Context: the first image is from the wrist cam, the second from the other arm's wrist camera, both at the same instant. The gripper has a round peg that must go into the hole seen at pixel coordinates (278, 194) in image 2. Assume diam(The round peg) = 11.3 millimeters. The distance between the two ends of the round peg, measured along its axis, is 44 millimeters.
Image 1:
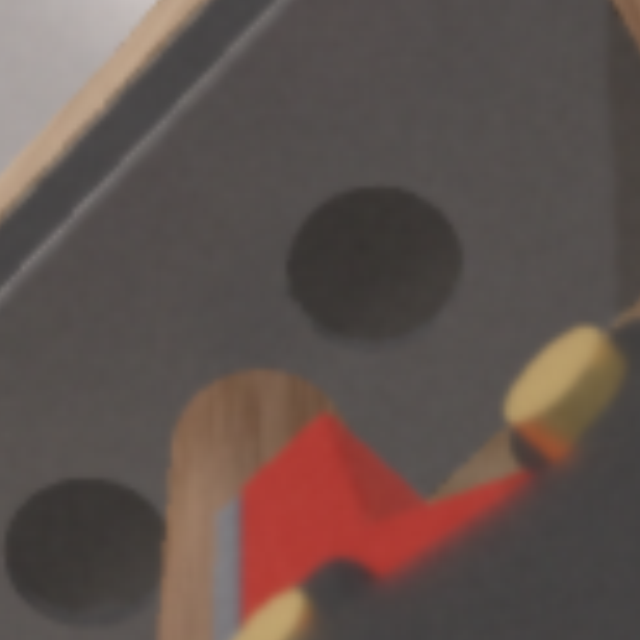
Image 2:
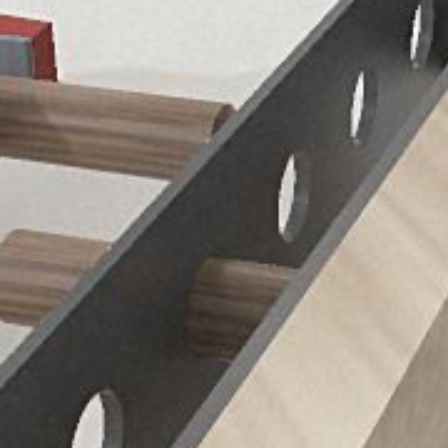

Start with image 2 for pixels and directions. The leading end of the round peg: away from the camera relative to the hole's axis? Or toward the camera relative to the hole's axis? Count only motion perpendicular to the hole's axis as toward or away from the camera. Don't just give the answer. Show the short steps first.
Image 2: tip at (234, 147), hole at (278, 194)
Image 1: tip at (261, 443), hole at (375, 270)
Let g be the gap along the axis, d the offset away from image 2's camera, and s the offset downward in image 2
s ≈ -5.2 mm
In image 2 it looks 6.7 mm out along the axis: 0.95 g - 0.32 d = 6.7
In image 1 it looks 9.6 mm out along the axis: 0.36 g + 0.84 d + 0.41 s = 9.6
Solving: g = 10.3 mm, d = 9.6 mm
=> Away
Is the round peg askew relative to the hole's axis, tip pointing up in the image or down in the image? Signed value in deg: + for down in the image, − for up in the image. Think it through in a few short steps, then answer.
Tip at (234, 147)
30 mm back along its center line: (34, 120)
If it were straight, that would be at (36, 124)
The difference has a component of 3.5 px up in the image
At about 7.24 px/mm, that's 3.5 / 7.24 = 0.5 mm
Its tail end leans asin(0.5 / 30) = 1° that way, so its tip points down in the image
=> 1
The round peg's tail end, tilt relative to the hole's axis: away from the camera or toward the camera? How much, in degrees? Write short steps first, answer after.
Tip at (234, 147)
30 mm back along its center line: (34, 120)
If it were straight, that would be at (36, 124)
The difference has a component of 2.2 px toward the camera
At about 3.33 px/mm, that's 2.2 / 3.33 = 0.7 mm
Its tail end leans asin(0.7 / 30) = 1° that way, so its tip points away from the camera
=> Toward, 1 degree
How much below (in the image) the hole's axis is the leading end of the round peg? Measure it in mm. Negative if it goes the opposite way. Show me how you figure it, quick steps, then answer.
Tip at (234, 147), hole at (278, 194)
Gap along the axis ≈ 10.3 mm
Pushed straight in, it lands at (307, 155)
Its miss has a component of 41.3 px up in the image
Scale that way ≈ 7.92 px/mm
Offset = 41.3 / 7.92 = 5.2 mm
=> -5.2
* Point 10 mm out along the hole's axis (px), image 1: (384, 327)
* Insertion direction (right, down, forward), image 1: [-0.02, -0.41, 0.91]
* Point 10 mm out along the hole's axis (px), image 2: (205, 184)
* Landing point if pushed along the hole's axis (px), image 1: (259, 380)
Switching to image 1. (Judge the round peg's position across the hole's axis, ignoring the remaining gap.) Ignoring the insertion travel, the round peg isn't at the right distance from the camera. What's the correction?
Bring it closer to the camera.
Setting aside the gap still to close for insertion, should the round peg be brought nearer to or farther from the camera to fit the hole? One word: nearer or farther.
nearer
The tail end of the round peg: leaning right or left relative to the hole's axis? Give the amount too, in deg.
0 degrees
